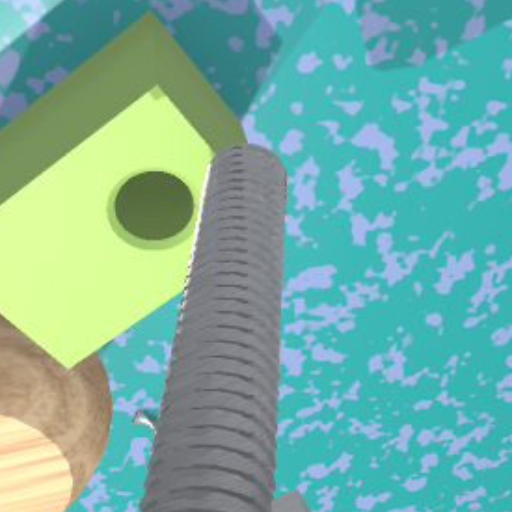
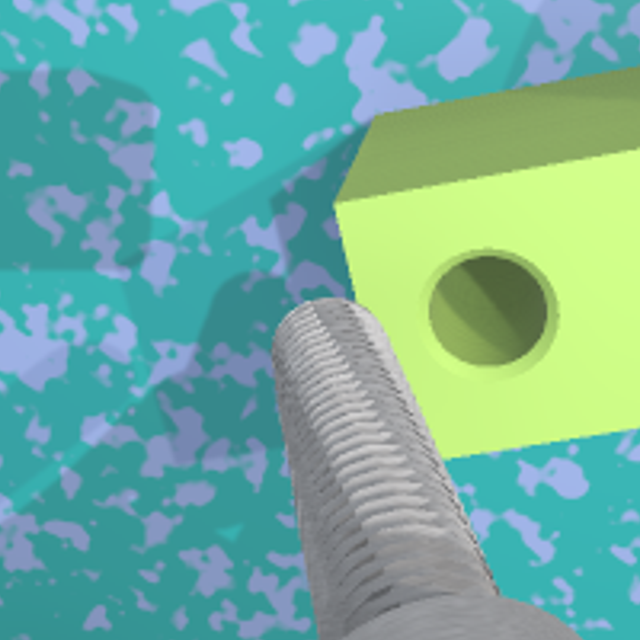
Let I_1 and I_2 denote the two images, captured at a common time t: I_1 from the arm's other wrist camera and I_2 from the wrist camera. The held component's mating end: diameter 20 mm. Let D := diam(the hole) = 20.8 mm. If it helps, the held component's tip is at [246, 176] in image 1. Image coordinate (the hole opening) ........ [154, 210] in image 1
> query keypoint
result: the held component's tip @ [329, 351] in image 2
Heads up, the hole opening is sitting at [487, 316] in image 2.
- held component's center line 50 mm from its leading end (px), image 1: [229, 322]
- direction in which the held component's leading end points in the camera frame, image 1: [0.06, -0.61, 0.79]
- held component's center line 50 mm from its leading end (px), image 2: [369, 483]
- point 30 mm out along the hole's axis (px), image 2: [485, 387]
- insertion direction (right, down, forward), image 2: [0.02, -0.33, 0.94]
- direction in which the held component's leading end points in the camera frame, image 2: [-0.22, -0.30, 0.93]
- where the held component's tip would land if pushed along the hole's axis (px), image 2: [337, 328]
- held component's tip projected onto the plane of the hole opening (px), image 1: [241, 158]
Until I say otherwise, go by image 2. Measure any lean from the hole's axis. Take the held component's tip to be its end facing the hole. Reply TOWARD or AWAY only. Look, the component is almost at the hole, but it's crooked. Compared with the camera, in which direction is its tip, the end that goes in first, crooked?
AWAY
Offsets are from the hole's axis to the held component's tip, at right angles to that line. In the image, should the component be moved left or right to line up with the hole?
Right
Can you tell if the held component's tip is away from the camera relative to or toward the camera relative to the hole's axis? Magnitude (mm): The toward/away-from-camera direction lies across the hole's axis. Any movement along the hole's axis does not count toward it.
away, 7.4 mm
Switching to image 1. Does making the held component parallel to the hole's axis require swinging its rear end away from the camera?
no
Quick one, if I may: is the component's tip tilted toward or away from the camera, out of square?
Toward
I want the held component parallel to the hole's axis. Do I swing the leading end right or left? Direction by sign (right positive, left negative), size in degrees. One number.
-12
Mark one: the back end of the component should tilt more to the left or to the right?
right
